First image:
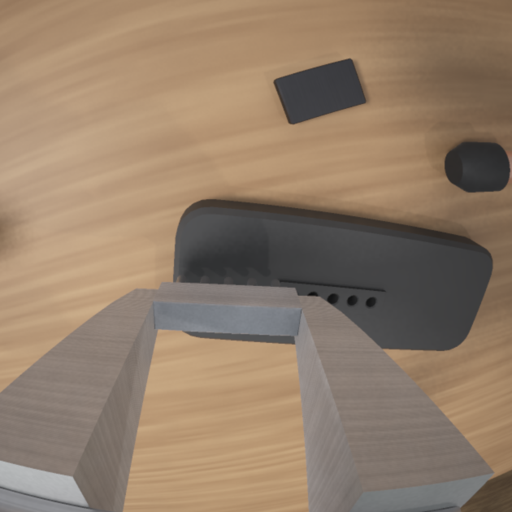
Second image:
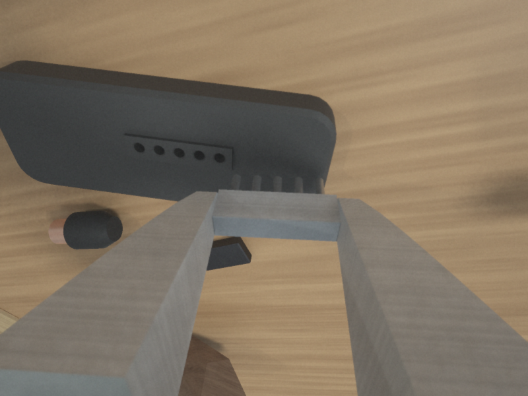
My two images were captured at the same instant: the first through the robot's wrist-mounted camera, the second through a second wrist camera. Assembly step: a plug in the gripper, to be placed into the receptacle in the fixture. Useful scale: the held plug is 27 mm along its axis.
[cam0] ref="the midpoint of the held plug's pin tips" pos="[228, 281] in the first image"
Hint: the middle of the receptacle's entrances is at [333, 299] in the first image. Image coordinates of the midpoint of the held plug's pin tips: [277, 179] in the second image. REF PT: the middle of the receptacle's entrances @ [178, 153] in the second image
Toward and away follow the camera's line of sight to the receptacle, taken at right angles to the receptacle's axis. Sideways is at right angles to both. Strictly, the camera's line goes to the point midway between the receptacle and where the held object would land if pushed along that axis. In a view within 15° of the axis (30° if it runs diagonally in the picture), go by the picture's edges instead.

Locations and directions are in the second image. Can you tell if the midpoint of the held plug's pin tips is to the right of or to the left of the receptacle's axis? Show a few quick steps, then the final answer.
Leading end at [277, 179], receptacle at [178, 153]
Gap along the axis ≈ 2.0 mm
Pushed straight in, it lands at [278, 176]
Its miss has a component of 101.3 px to the right
Scale that way ≈ 2.58 px/mm
Offset = 101.3 / 2.58 = 39.3 mm
=> right
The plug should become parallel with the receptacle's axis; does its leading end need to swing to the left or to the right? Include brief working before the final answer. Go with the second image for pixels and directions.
Leading end at [277, 179]
20 mm back along its center line: [276, 214]
If it were straight, that would be at [273, 213]
The difference has a component of 3.4 px to the right
At about 2.88 px/mm, that's 3.4 / 2.88 = 1.2 mm
Its tail end leans asin(1.2 / 20) = 3° that way, so its leading end points to the left
=> right
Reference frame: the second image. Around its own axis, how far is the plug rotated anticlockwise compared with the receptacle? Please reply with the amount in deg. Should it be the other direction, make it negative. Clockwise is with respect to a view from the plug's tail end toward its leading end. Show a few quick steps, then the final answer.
Across its leading end, its midline runs from [233, 177] to [323, 181]
Matched to the receptacle, that would run from [233, 174] to [322, 183]
So it's rolled about 4° anticlockwise
=> 4
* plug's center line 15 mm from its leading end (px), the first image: [227, 300]
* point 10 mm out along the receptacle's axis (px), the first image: [341, 312]
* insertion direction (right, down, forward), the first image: [0.00, -0.45, 0.89]
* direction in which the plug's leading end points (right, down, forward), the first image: [0.06, -0.43, 0.90]
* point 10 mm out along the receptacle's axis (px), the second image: [170, 168]
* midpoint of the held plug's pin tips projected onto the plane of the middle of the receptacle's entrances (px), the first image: [228, 278]
